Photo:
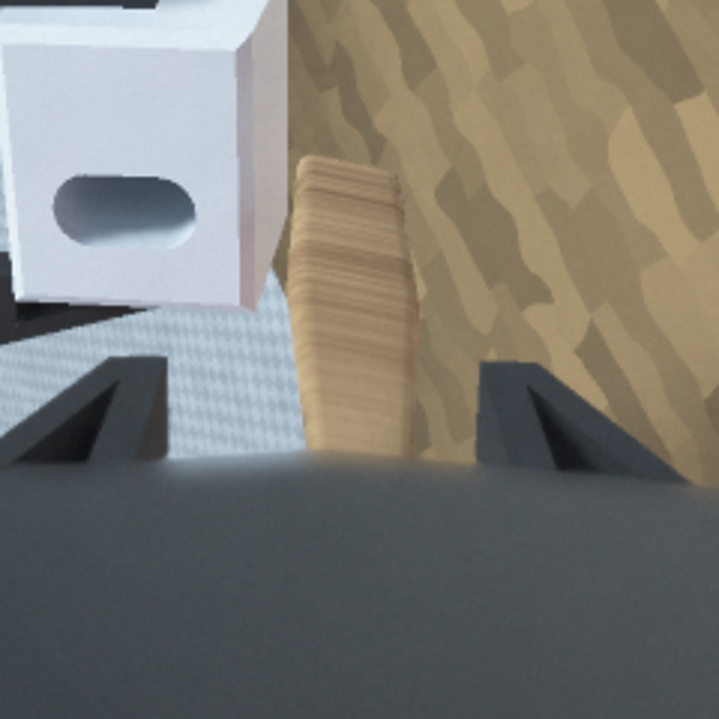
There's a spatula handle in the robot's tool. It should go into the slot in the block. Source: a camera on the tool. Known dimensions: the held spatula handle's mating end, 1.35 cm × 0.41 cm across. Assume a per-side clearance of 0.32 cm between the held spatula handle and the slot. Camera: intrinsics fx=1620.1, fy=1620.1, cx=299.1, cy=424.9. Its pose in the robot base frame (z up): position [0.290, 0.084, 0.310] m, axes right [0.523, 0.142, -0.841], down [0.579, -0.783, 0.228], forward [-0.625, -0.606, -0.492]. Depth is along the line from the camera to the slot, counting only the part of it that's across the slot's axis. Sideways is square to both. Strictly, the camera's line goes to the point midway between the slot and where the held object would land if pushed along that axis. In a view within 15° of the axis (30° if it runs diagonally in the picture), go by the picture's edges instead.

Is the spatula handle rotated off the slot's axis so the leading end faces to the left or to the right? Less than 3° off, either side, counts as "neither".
neither
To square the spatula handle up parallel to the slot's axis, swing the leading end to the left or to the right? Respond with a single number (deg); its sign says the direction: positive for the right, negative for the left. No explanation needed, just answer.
2
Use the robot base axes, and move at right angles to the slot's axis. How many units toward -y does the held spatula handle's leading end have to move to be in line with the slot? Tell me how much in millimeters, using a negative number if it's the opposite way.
12.8
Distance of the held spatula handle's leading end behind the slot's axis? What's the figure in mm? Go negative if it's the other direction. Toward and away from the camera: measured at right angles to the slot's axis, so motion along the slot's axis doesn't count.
-19.1
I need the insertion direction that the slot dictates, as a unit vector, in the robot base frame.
[-0.76, -0.13, -0.63]
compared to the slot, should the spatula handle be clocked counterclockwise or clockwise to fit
counterclockwise
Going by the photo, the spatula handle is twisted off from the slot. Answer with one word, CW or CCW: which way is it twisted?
CW
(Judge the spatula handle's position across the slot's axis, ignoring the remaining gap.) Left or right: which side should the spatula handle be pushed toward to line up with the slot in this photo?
left
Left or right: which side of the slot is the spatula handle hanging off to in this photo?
right
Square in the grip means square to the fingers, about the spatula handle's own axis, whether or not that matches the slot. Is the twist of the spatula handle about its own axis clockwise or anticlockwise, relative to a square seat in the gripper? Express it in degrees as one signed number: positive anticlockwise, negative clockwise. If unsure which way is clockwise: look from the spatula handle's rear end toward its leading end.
-11
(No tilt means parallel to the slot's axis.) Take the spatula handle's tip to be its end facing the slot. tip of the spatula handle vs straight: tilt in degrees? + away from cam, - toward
+9°
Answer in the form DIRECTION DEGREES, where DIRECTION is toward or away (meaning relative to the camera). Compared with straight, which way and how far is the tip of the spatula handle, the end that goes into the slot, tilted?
away 9
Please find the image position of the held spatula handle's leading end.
(347, 170)
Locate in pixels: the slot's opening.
(124, 212)
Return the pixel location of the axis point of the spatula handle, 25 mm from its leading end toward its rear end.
(349, 219)
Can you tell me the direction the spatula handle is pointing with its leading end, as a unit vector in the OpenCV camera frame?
[0.02, -0.37, 0.93]
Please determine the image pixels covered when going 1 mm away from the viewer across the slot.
6.7
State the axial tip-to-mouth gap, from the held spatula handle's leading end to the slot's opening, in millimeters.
2.3
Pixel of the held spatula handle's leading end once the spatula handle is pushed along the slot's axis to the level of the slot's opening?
(349, 164)
